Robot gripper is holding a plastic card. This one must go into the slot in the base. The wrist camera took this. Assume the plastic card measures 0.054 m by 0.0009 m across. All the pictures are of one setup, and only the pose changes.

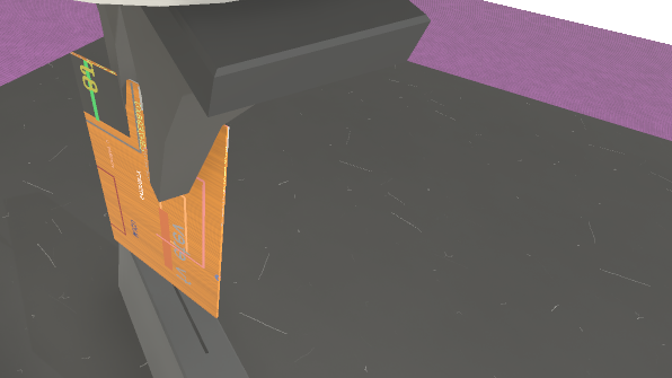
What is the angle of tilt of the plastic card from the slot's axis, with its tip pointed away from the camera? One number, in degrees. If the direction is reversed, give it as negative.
5

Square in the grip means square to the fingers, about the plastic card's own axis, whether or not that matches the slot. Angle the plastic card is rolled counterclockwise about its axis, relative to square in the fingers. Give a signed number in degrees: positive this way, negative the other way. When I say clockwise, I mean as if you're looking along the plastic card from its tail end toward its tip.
26

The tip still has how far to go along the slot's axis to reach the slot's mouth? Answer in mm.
12 mm

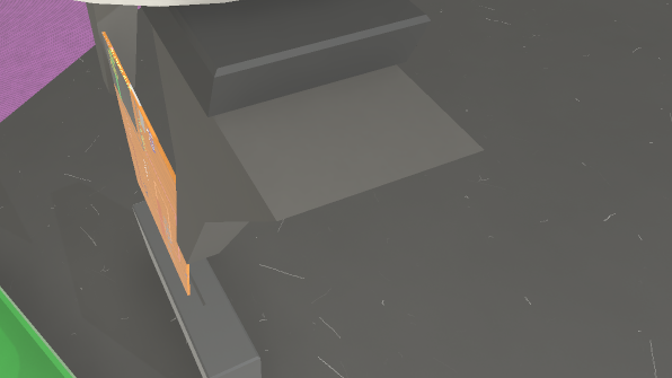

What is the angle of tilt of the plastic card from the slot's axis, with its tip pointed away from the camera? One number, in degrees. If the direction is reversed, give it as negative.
16

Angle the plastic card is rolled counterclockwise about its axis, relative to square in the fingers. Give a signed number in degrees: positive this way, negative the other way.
1

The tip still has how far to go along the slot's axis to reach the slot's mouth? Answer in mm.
29 mm

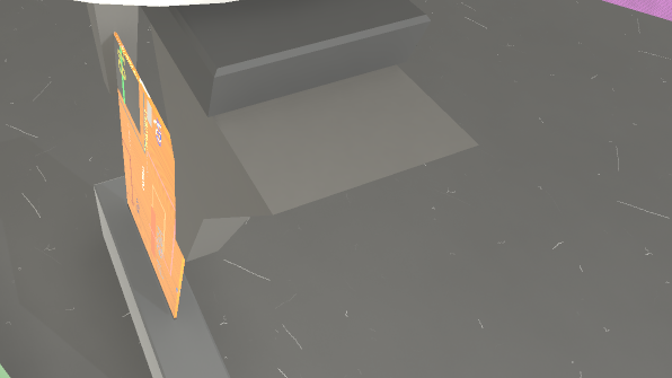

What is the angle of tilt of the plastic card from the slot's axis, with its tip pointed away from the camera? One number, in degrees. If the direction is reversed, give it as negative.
0

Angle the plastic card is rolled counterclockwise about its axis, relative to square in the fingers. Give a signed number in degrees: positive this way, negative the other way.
0

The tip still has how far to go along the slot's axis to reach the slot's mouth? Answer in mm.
1 mm
